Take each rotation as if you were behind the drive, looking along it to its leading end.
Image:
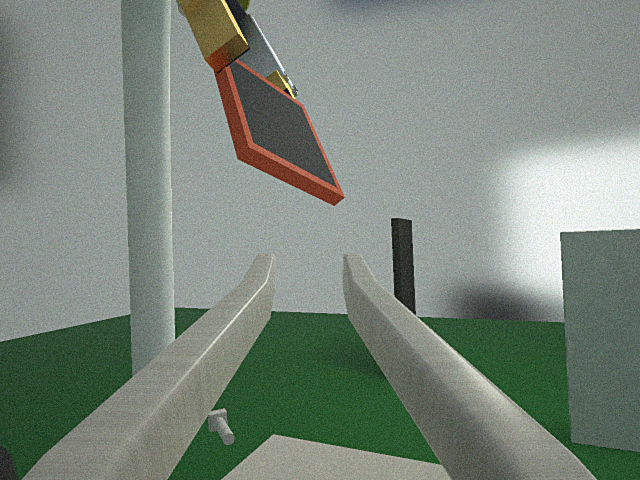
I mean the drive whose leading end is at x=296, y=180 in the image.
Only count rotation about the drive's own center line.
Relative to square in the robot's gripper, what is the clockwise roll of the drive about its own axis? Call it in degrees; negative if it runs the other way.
16
